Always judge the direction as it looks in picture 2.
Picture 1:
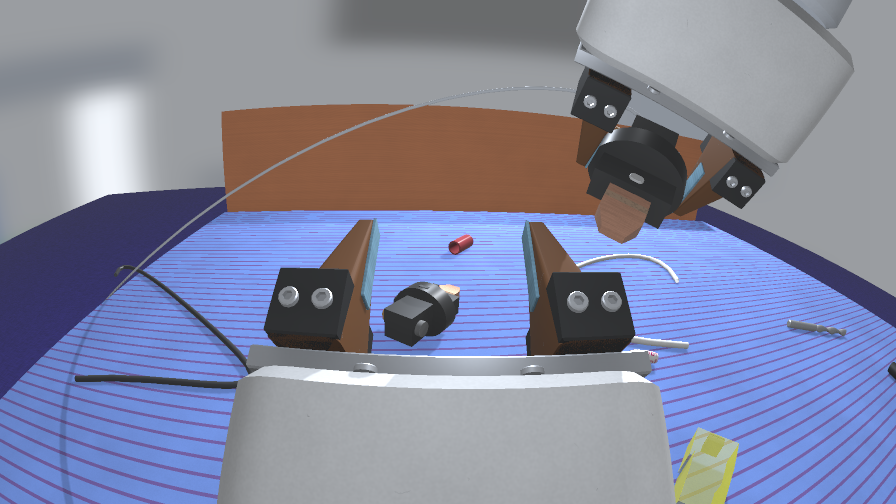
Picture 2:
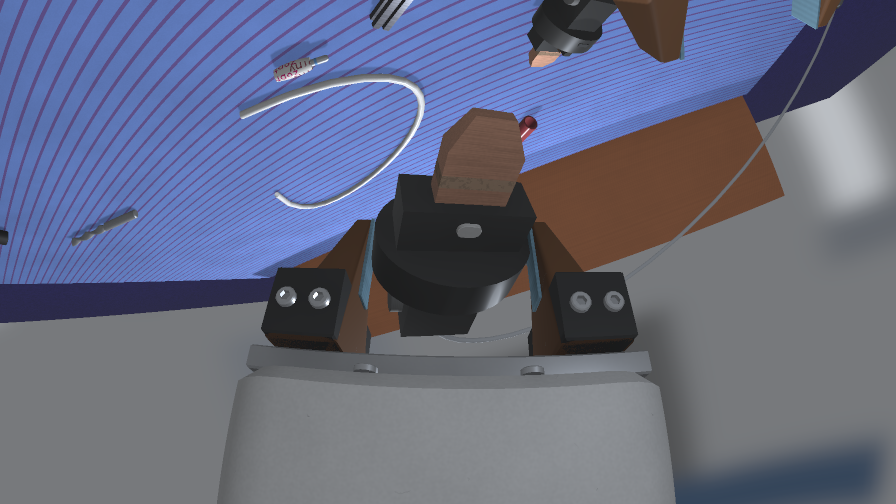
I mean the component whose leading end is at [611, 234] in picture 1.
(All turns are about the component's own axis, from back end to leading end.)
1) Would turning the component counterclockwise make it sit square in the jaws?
No
